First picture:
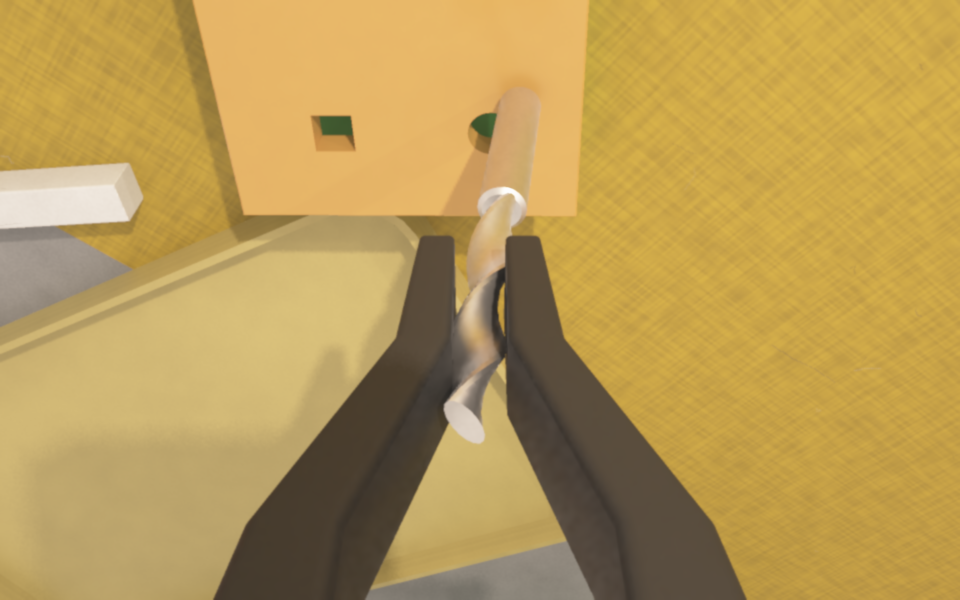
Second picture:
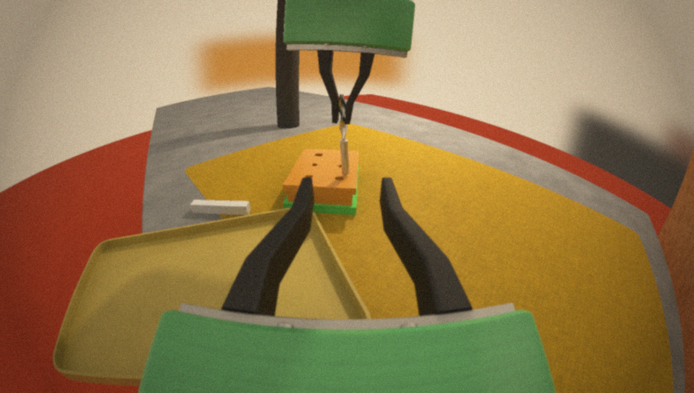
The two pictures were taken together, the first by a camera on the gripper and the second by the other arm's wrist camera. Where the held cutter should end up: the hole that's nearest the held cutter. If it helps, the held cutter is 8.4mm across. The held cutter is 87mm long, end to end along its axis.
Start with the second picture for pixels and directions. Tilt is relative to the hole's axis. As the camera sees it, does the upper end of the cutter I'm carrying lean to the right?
No
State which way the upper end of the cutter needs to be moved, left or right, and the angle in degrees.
Right, 4.3 degrees
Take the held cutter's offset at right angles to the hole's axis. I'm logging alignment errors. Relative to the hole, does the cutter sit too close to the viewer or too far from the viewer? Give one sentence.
It sits too far from the viewer.
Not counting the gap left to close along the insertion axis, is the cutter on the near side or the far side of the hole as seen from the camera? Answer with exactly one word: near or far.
far
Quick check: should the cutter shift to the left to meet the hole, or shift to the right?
It should shift to the left.
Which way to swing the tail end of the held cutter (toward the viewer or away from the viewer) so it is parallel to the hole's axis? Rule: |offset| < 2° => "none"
none
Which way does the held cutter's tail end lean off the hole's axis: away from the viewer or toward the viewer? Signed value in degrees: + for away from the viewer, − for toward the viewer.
0.6
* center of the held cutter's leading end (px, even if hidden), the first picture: [520, 104]
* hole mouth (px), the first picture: [490, 133]
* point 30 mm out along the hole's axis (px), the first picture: [485, 213]
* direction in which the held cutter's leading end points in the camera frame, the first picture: [0.12, -0.64, 0.76]
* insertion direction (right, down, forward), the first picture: [0.04, -0.64, 0.77]
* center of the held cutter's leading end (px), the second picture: [345, 173]
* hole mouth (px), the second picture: [339, 178]
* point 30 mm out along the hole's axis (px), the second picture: [339, 152]
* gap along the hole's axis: 2 mm
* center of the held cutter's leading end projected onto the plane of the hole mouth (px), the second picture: [345, 175]
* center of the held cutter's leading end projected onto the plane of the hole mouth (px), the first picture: [520, 99]
